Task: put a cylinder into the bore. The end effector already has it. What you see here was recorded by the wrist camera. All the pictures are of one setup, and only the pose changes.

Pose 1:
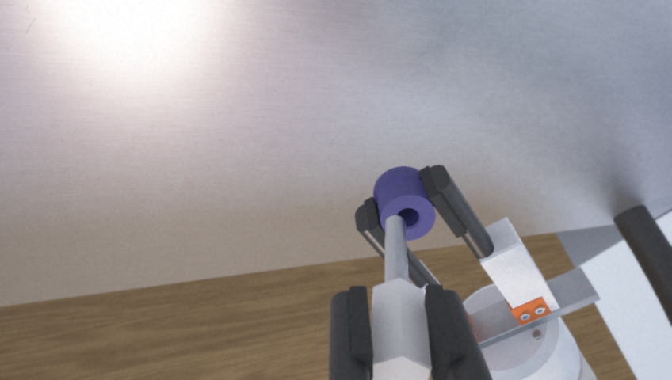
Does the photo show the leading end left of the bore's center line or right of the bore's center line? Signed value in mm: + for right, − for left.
-5.5
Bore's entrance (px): (408, 218)

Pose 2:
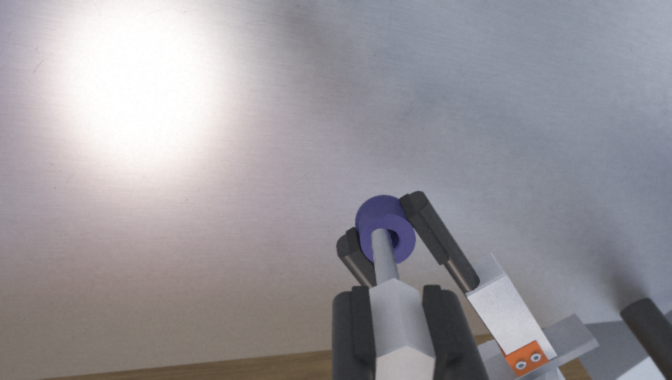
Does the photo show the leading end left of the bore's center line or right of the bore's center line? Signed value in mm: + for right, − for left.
-2.7
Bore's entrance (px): (388, 240)

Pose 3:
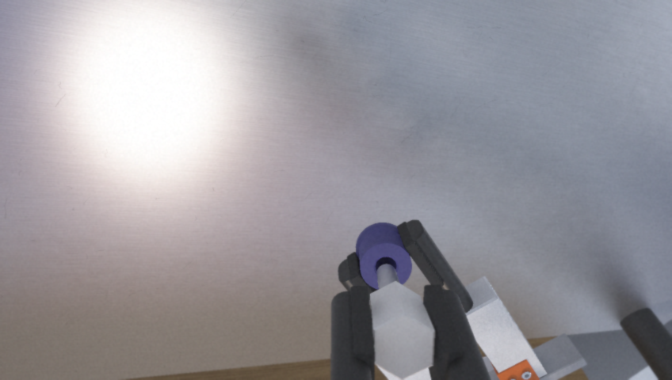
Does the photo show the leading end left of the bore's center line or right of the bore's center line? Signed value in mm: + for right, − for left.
-0.4
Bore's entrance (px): (386, 267)

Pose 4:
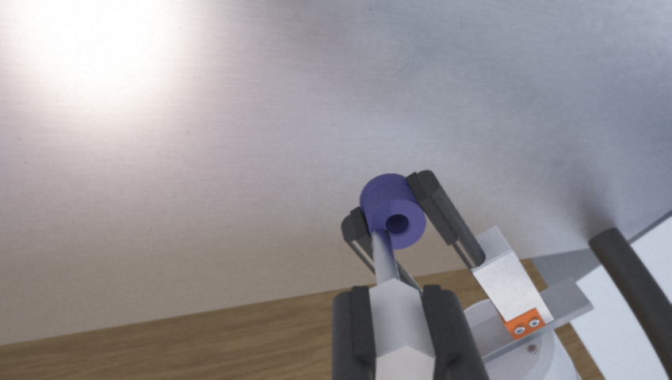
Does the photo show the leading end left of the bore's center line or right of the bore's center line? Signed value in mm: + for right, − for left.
-7.9
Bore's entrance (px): (397, 225)

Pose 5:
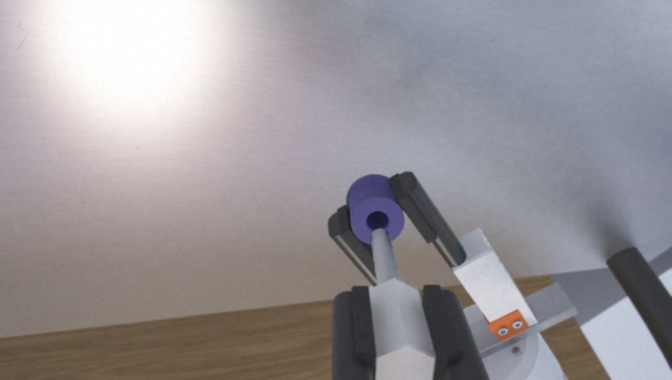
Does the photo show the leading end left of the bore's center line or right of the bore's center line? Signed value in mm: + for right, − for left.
0.0
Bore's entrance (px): (377, 221)

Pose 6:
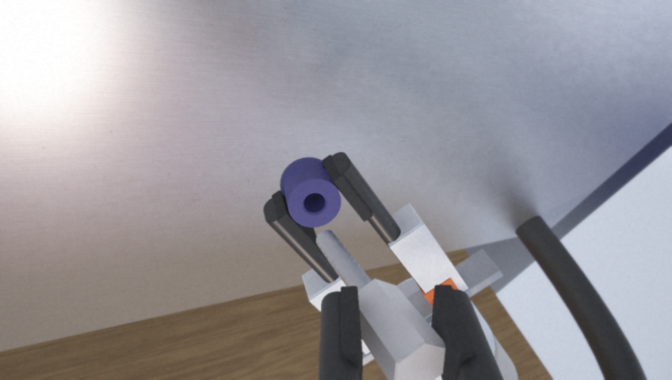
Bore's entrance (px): (314, 203)

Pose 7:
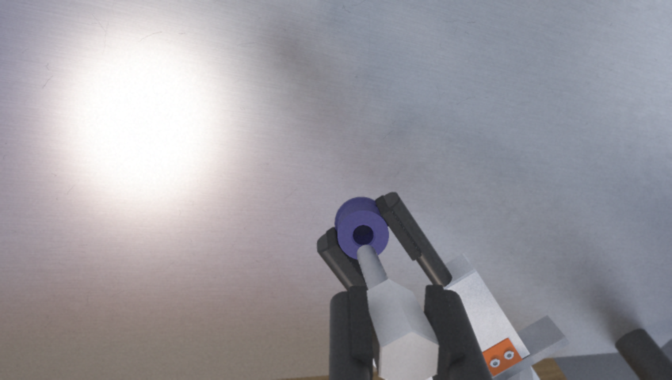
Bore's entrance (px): (363, 235)

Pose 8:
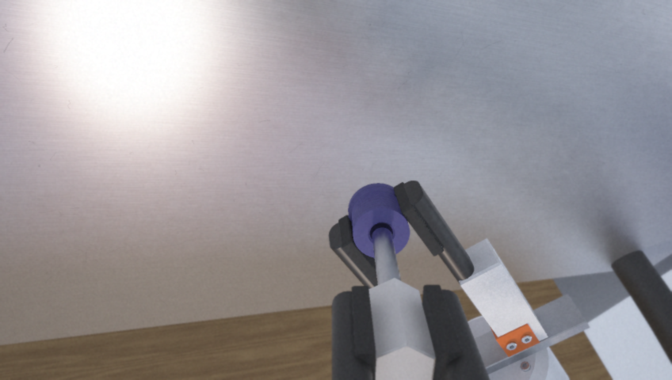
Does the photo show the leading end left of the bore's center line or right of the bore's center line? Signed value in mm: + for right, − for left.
0.0
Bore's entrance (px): (381, 233)
